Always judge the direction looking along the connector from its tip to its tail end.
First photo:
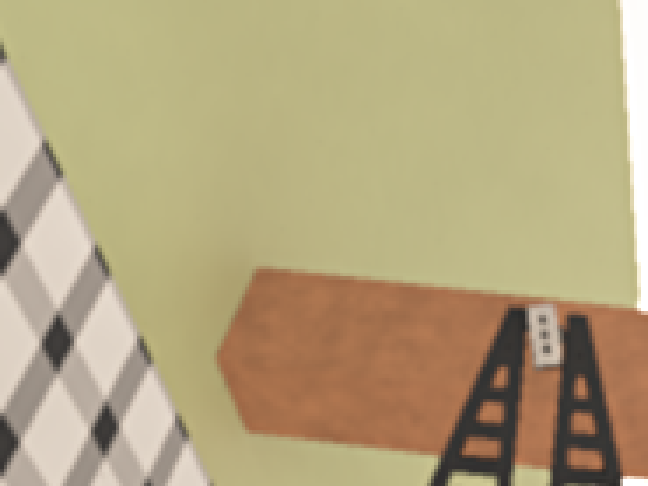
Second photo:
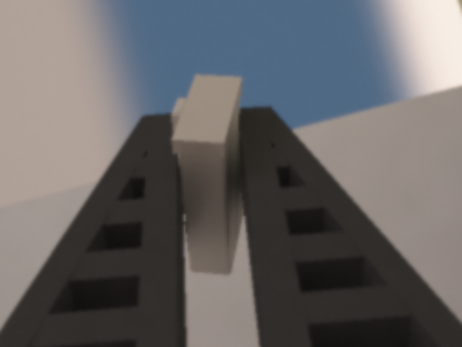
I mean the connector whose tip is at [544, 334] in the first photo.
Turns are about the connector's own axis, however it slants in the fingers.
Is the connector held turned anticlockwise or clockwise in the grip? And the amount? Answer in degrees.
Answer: anticlockwise, 13 deg
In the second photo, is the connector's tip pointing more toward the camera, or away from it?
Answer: away
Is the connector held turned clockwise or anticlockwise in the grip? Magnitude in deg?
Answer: anticlockwise, 13 deg
